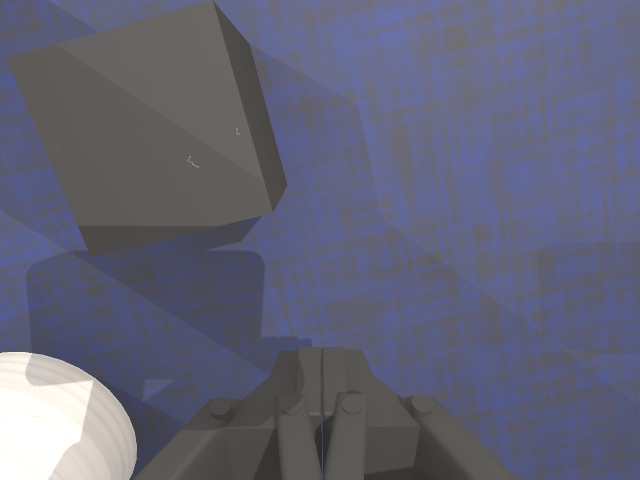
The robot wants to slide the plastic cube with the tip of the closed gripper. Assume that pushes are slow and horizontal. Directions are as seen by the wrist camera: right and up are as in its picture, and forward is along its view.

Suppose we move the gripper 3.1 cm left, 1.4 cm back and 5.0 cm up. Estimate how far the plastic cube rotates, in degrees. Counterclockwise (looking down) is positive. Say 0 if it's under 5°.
0
